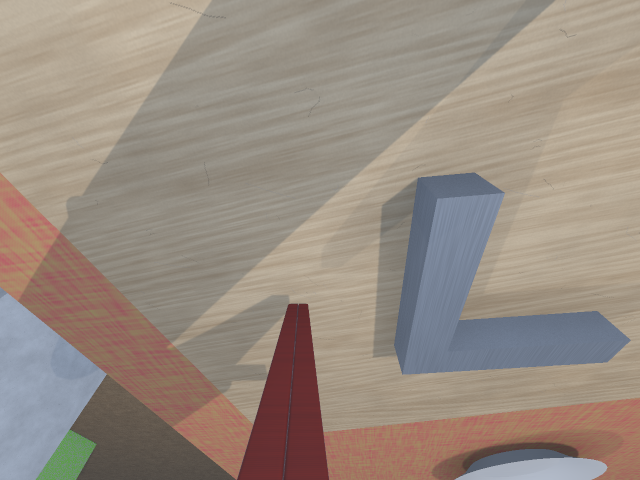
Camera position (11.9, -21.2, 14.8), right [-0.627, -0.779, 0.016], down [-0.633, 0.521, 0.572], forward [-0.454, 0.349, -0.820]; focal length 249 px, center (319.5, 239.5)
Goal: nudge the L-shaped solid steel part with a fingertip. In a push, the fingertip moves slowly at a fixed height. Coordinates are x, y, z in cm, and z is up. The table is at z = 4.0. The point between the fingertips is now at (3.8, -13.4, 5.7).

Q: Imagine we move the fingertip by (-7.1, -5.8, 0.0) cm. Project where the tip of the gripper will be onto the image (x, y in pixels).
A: (448, 329)

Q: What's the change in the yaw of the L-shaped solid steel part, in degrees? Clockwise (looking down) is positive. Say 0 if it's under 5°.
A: 0

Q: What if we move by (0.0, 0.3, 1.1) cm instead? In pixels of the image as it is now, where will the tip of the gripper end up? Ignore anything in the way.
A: (293, 329)
